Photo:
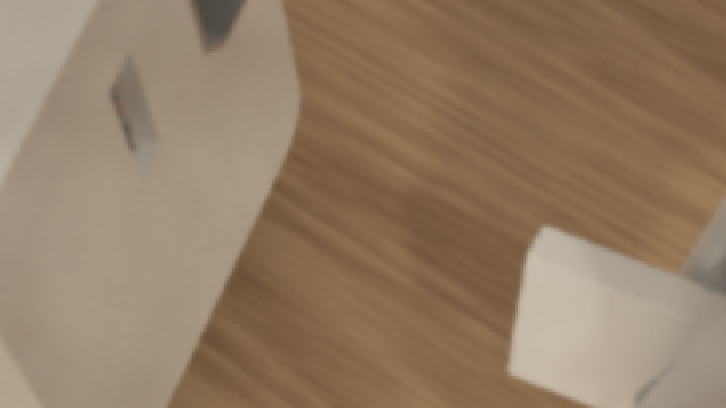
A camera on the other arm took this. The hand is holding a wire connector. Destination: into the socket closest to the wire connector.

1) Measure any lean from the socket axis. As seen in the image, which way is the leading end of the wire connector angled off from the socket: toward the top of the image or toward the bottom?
top
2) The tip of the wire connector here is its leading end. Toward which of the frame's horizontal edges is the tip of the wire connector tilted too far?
Toward the top edge
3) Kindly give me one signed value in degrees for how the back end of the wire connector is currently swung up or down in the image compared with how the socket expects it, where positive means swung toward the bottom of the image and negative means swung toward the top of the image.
+2.1°
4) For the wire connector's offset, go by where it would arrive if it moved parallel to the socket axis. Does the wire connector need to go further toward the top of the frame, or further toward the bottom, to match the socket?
Further toward the top
